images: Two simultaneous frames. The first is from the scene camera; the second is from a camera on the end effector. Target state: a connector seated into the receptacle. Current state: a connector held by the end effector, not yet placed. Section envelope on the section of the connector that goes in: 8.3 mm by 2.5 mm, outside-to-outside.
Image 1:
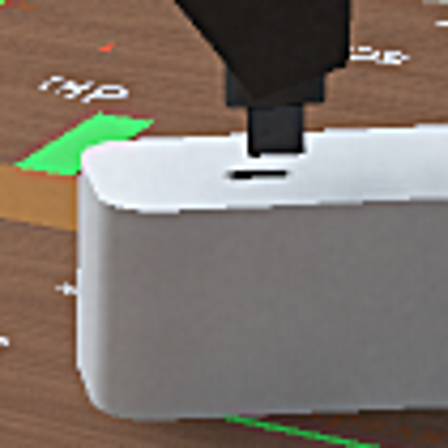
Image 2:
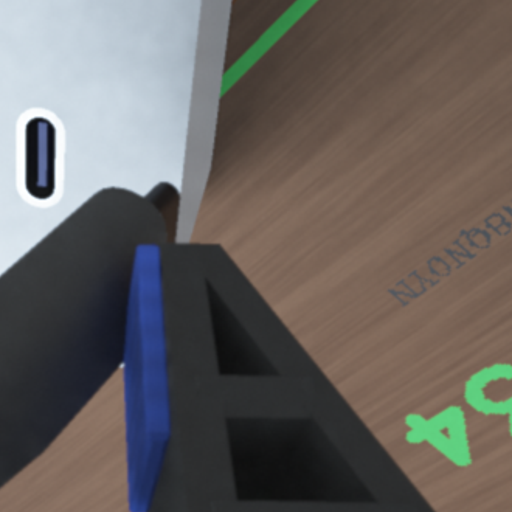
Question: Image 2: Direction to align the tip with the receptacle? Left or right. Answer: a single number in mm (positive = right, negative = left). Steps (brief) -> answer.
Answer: Tip at [165, 222], receptacle at [40, 159]
Gap along the axis ≈ 7.4 mm
Pushed straight in, it lands at [179, 180]
Its miss has a component of 135.8 px right
Scale that way ≈ 10.8 px/mm
Offset = 135.8 / 10.8 = 12.6 mm
Final answer: -12.6
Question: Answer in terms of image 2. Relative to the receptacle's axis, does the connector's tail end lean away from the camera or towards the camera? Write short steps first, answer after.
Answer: If it were straight, the connector would be seen about 32° from end-on
It's seen about 39° from end-on
Its tail end leans 39 - 32 = 7° away from the camera, so its tip points towards the camera
Final answer: away
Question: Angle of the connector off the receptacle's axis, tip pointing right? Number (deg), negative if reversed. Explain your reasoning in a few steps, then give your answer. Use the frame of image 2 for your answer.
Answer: Tip at [165, 222]
20 mm back along its center line: [40, 346]
If it were straight, that would be at [117, 367]
The difference has a component of 77.6 px left
At about 13.92 px/mm, that's 77.6 / 13.92 = 5.6 mm
Its tail end leans asin(5.6 / 20) = 16° that way, so its tip points right
Final answer: 16
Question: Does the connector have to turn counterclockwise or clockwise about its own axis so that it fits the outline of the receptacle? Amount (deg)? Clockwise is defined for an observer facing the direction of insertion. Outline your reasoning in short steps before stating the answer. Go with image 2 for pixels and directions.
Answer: Across its tip, its midline runs from [152, 218] to [178, 227]
Matched to the receptacle, that would run from [152, 218] to [178, 227]
So it's rolled about 0°
Final answer: 0°
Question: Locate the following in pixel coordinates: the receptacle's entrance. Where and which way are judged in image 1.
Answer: [257, 174]
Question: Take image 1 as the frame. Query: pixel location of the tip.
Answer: [276, 155]
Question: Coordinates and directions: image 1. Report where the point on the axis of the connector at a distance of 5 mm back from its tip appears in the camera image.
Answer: [276, 119]
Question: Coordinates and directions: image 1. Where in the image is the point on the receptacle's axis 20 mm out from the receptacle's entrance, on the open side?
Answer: [263, 42]
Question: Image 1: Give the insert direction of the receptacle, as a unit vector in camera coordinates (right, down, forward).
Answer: [0.04, 0.90, 0.44]
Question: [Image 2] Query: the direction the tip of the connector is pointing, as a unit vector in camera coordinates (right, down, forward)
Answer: [0.55, -0.51, 0.66]
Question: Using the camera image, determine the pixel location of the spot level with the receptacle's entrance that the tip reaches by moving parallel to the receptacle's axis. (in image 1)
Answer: [274, 205]
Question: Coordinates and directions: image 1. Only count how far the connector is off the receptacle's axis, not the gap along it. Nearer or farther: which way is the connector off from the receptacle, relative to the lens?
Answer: Nearer
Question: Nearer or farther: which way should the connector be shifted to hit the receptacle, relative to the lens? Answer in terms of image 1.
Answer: Farther
